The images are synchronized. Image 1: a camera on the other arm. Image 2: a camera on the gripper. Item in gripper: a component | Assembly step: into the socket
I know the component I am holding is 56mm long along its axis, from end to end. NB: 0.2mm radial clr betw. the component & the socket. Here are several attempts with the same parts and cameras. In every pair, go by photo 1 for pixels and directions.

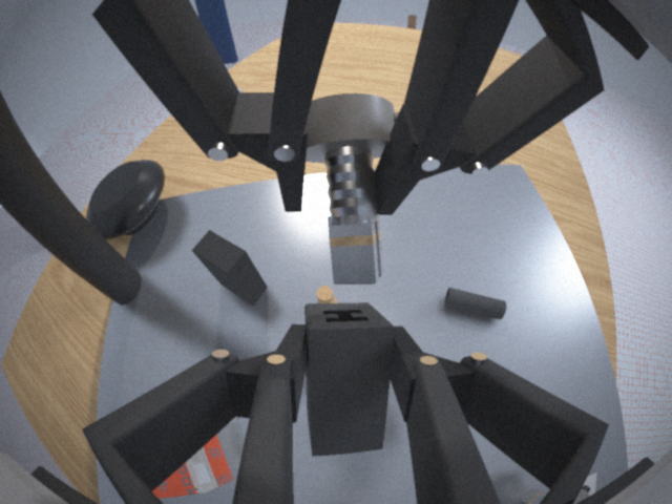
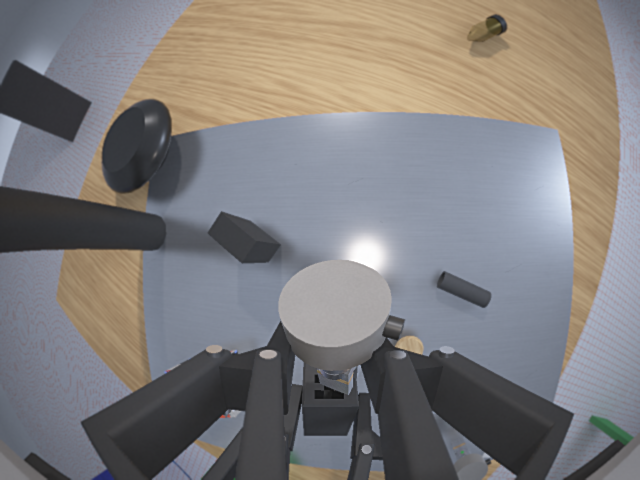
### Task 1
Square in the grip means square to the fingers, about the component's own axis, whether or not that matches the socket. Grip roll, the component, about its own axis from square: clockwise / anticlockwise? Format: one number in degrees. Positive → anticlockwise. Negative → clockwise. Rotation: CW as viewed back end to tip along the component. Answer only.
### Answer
-27

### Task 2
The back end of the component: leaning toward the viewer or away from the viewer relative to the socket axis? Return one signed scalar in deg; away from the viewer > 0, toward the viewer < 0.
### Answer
-4

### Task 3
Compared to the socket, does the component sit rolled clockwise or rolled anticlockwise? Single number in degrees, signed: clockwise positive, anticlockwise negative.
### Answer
28

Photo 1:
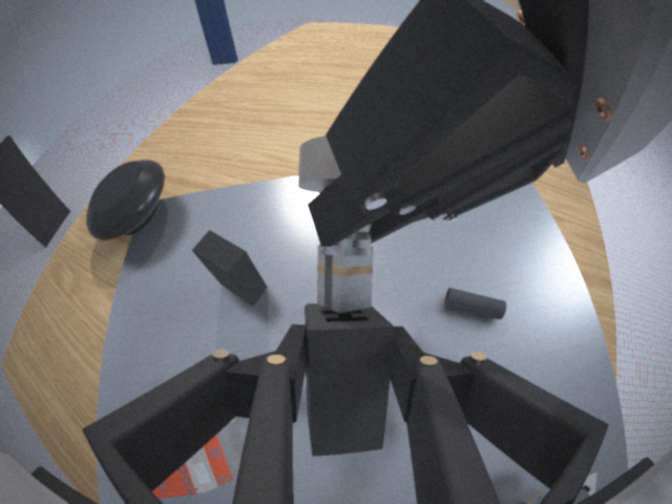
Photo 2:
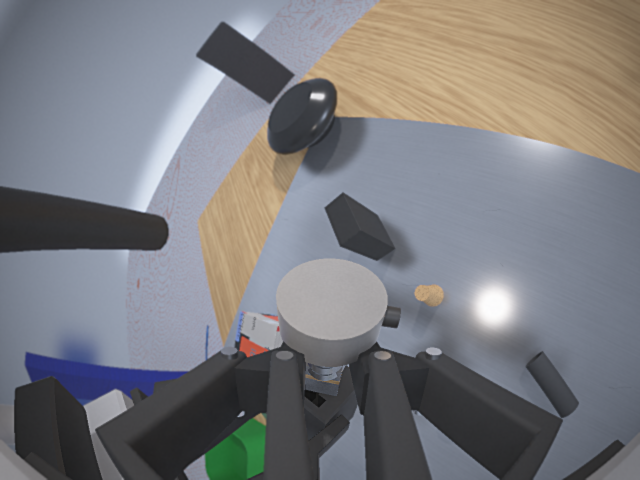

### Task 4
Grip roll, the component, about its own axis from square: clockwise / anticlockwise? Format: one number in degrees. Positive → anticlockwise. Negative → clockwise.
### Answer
-14

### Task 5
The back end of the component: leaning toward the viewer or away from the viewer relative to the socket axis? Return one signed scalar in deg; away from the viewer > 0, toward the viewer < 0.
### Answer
0

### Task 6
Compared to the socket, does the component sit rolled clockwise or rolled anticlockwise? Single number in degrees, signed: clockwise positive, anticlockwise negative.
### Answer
-28

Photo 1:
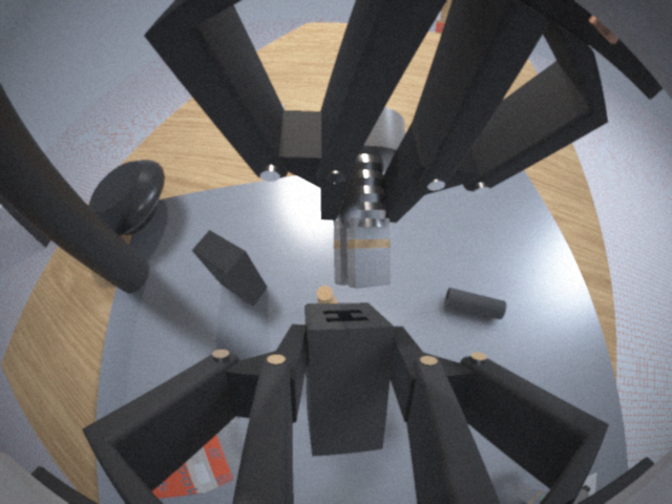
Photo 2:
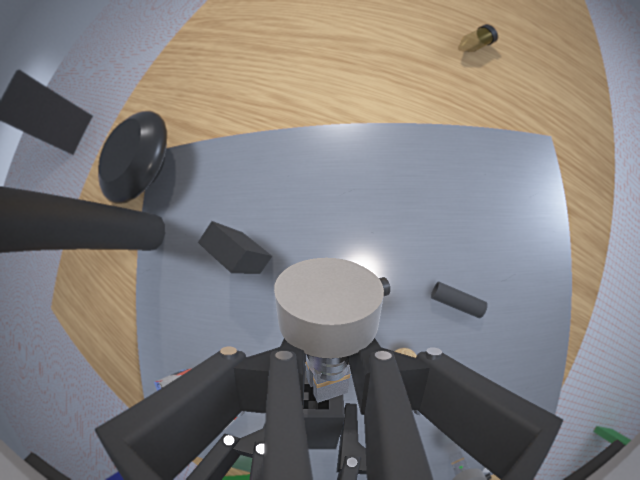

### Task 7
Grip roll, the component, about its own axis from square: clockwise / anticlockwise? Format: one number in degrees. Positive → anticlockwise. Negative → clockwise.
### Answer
20

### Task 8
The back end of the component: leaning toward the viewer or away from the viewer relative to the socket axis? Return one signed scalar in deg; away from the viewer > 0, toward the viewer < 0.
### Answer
2

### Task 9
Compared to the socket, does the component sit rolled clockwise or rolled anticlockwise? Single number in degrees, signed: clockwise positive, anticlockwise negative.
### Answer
-20

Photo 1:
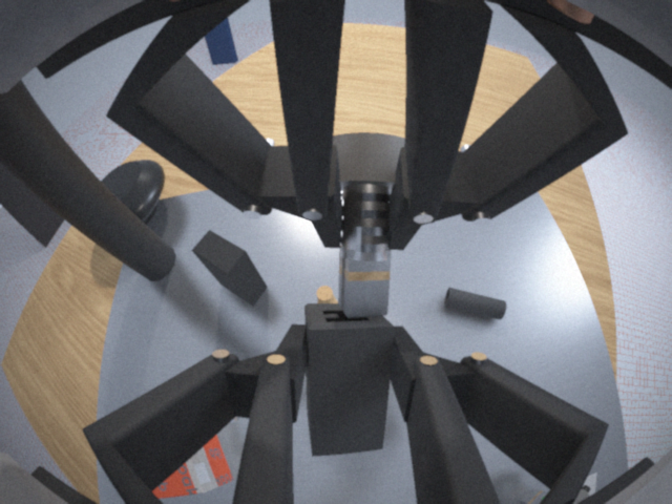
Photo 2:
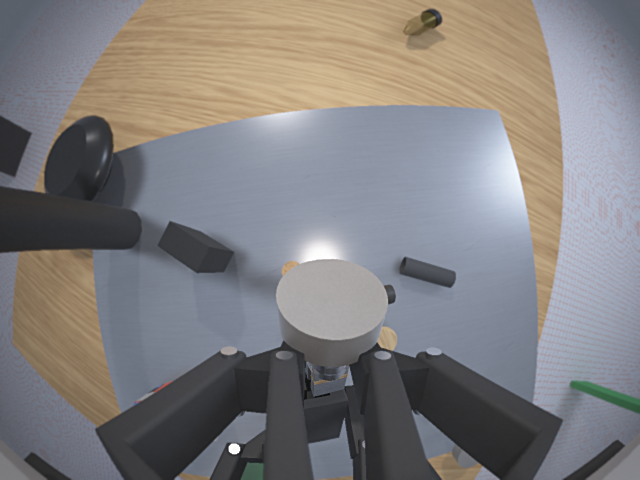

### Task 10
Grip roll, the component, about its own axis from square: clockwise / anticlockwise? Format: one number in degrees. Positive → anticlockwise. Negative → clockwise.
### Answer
16

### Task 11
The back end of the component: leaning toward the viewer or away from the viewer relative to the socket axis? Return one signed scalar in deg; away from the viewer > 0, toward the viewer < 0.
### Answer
-3

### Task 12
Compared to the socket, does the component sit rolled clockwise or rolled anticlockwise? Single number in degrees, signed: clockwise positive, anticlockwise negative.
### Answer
-3

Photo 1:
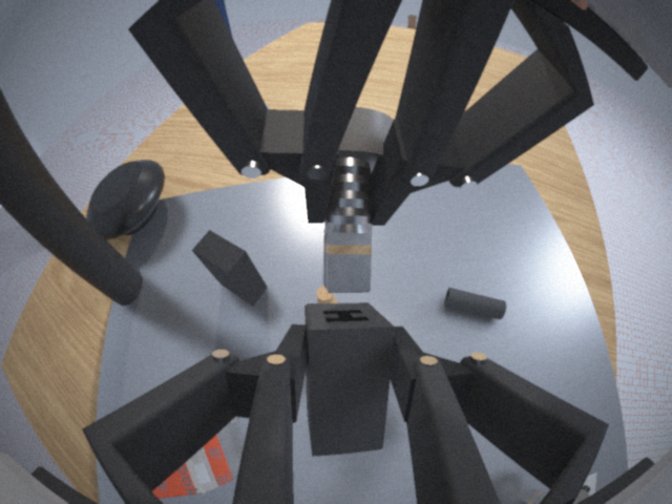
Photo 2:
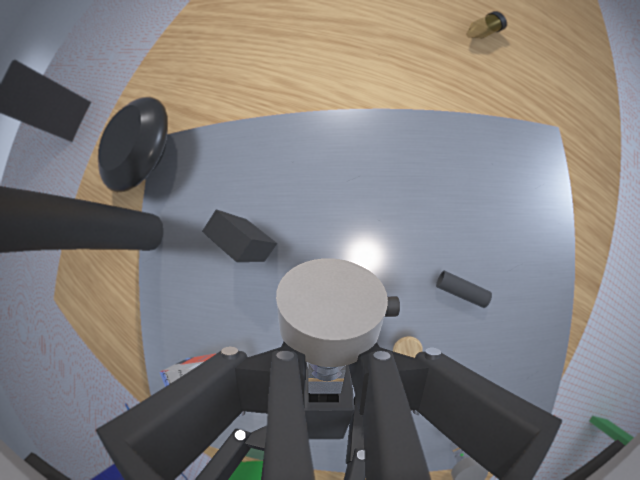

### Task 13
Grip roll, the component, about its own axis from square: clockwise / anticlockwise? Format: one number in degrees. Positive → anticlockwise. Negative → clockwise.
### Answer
0

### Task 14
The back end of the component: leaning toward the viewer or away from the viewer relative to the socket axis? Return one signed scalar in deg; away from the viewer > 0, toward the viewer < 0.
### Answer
0

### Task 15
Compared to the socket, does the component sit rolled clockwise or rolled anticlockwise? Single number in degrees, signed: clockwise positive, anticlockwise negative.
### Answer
0
